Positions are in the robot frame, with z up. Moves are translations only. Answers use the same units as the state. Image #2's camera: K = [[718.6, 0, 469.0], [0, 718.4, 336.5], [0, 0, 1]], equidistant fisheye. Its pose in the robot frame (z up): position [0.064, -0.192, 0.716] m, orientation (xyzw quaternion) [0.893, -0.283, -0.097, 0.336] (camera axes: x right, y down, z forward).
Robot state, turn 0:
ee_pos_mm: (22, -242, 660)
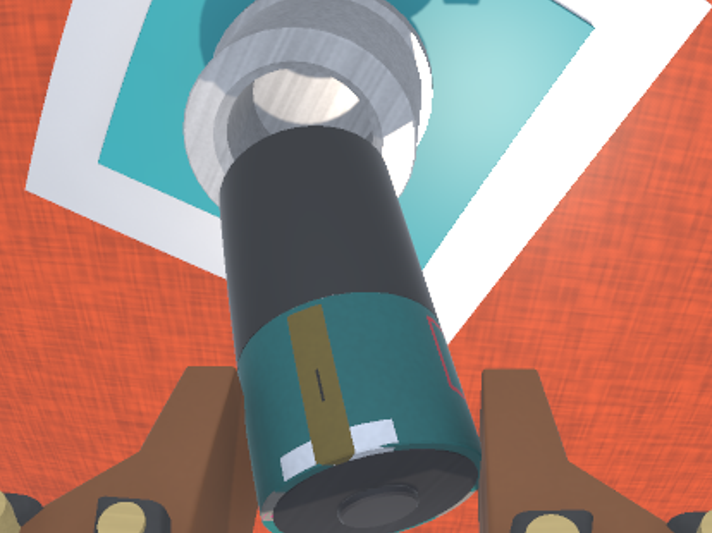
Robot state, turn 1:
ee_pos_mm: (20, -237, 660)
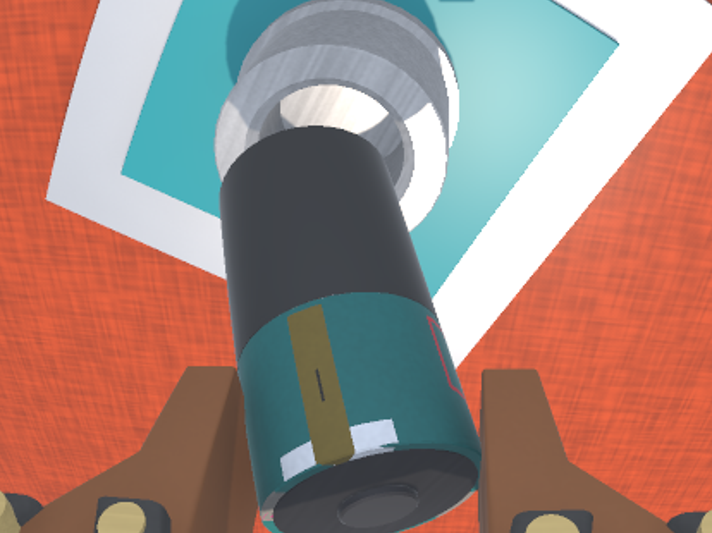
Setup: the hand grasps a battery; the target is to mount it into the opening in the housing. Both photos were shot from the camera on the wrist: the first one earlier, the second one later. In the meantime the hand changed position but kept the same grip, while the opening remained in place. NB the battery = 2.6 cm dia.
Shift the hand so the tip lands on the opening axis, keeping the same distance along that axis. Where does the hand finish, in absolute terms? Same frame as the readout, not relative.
(17, -241, 660)
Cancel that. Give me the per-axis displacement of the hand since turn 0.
(-2, 5, 0)
